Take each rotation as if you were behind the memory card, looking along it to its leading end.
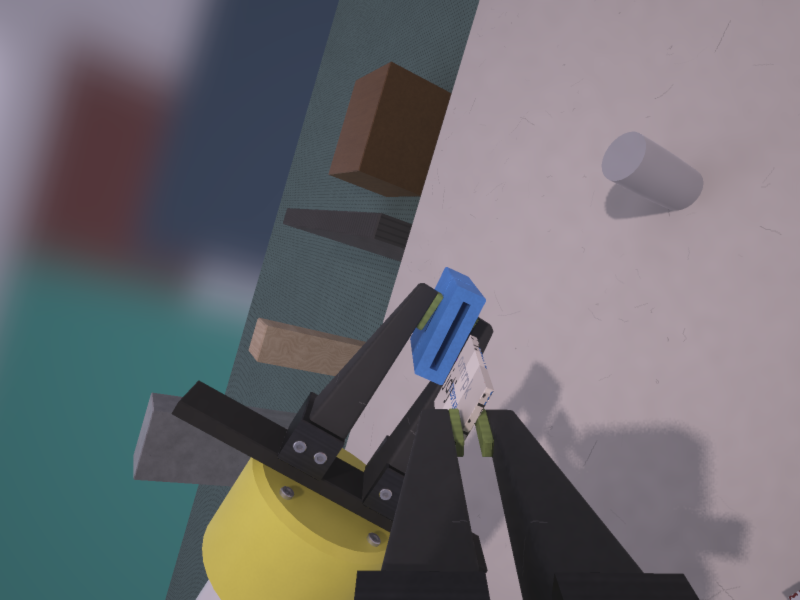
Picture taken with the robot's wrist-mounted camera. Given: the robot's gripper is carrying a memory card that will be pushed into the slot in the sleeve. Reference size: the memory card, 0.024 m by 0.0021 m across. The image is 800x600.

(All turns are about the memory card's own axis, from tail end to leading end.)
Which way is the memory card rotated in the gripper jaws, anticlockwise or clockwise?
clockwise

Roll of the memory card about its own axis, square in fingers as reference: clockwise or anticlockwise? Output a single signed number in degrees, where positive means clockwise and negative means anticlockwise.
25
